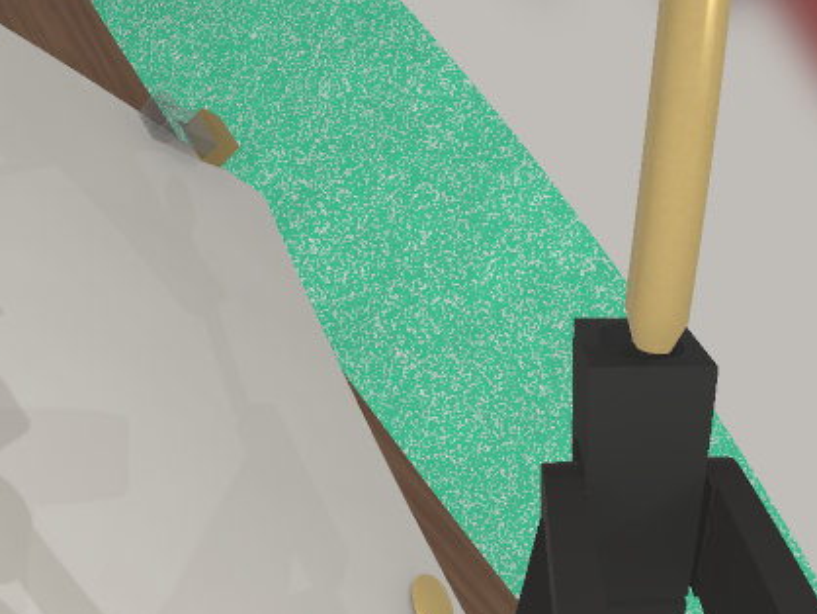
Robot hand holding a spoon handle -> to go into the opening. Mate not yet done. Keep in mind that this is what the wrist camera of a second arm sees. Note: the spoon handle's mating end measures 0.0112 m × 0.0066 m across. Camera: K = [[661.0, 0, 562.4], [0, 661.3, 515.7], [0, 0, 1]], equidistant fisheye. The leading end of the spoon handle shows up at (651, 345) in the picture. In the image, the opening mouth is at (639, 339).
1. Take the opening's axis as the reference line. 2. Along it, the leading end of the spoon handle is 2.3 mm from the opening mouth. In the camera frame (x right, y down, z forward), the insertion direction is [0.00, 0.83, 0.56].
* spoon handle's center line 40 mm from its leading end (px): (692, 11)
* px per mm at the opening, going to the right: 7.5
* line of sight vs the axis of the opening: 71.8°
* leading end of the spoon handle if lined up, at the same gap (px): (640, 323)
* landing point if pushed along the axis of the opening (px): (650, 363)

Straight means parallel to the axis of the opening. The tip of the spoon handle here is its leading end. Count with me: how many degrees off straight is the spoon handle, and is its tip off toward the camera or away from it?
3.8 degrees, toward the camera.

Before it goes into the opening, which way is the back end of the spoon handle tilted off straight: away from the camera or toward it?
The back end is tilted 3.8° away from the camera.

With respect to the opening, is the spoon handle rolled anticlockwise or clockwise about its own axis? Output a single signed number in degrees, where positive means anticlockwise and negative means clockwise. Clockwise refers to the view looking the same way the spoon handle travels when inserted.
0.2

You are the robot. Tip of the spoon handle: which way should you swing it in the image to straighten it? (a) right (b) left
a

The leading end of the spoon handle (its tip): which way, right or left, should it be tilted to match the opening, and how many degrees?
Right, 4.4°

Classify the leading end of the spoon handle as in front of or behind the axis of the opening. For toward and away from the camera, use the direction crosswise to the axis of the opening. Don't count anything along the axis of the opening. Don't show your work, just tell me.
in front
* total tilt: 5.8°
